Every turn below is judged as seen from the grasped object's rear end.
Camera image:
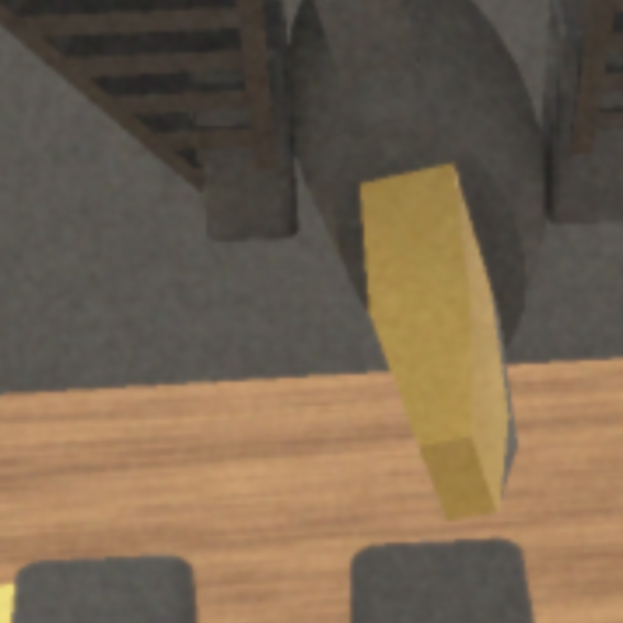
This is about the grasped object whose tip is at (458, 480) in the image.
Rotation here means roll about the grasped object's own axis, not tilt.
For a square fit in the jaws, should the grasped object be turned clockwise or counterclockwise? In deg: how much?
Counterclockwise, 13°
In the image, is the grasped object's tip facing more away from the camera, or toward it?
Toward
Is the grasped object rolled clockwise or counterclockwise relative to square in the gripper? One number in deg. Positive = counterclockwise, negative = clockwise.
-13
